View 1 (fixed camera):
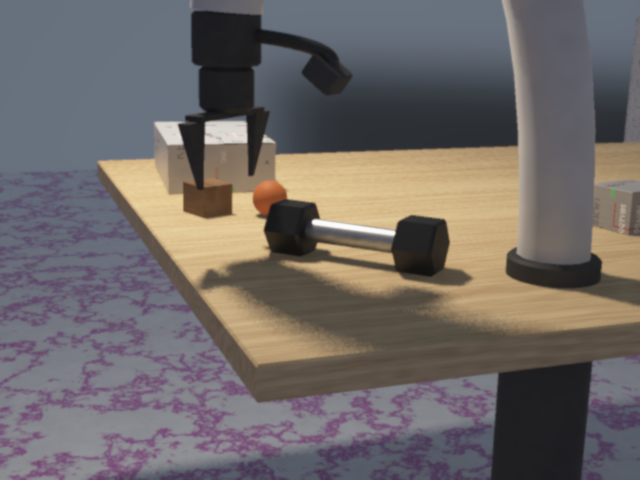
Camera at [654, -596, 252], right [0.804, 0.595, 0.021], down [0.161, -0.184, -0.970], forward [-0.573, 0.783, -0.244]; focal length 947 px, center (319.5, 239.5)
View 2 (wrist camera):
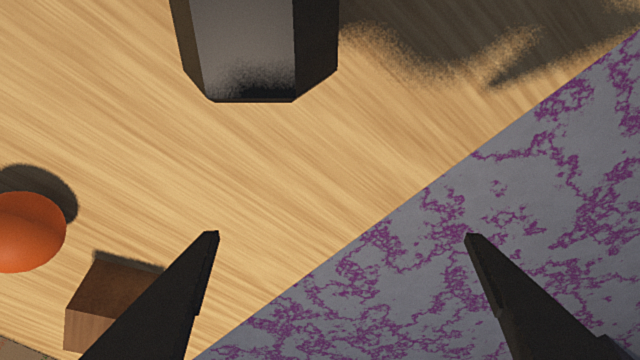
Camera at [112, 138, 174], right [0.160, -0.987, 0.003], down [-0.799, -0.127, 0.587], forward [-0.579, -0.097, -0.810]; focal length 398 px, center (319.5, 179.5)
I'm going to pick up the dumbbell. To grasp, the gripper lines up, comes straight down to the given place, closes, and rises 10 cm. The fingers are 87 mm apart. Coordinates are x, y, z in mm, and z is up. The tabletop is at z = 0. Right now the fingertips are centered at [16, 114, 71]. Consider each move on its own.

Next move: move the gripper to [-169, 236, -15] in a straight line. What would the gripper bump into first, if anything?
The block

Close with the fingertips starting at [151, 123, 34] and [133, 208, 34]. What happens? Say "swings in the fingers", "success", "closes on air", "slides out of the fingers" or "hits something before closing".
slides out of the fingers

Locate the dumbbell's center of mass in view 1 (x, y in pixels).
[354, 236]

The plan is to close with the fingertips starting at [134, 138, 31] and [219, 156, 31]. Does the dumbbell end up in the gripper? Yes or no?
No

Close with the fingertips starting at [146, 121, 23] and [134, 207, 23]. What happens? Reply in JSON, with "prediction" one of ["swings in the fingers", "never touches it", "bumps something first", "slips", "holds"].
{"prediction": "holds"}

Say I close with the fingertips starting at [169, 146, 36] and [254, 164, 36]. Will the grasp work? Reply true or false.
false

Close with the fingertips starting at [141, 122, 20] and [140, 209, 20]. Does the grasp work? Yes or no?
Yes

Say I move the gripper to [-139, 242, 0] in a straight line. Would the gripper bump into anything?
Yes.
